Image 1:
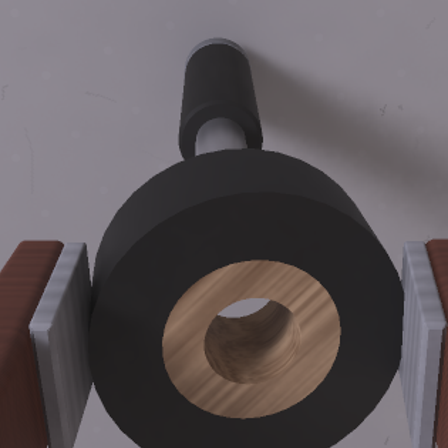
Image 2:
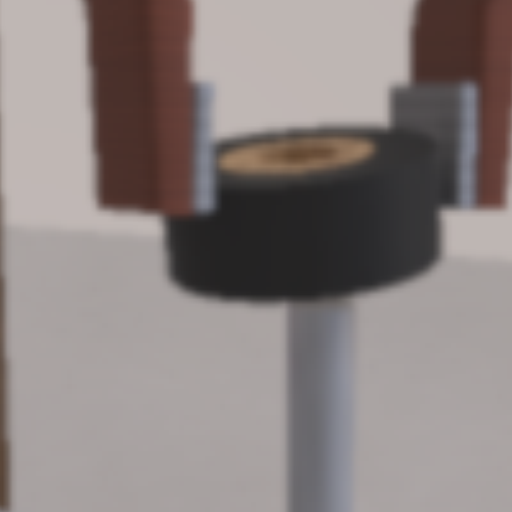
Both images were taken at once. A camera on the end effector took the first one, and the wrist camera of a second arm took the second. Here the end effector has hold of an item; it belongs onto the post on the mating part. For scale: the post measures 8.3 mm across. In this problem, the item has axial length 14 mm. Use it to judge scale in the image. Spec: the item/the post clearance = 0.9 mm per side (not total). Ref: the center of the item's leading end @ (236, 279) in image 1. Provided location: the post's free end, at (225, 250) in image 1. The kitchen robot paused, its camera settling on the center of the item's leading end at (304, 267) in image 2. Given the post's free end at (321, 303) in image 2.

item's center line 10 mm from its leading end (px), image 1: (247, 322)
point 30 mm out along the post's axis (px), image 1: (231, 396)
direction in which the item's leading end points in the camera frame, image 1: [-0.19, -0.33, 0.93]
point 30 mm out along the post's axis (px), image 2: (322, 55)
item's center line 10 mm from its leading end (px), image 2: (298, 187)
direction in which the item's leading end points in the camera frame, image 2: [0.11, 0.95, 0.29]
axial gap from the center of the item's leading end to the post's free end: 4 mm
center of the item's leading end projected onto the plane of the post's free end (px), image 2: (304, 301)
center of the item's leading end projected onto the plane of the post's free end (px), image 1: (235, 263)
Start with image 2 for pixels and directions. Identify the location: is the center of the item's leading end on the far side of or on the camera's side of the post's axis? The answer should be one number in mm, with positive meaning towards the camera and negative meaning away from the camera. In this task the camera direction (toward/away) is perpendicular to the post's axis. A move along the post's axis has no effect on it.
-1
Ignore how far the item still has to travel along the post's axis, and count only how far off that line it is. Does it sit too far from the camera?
Yes.
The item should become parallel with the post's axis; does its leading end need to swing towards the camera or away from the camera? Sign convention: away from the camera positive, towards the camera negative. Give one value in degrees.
-2.8
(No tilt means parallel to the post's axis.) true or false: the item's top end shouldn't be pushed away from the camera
false
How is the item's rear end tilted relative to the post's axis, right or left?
left
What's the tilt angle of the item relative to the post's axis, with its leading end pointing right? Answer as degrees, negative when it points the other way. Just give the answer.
4.4
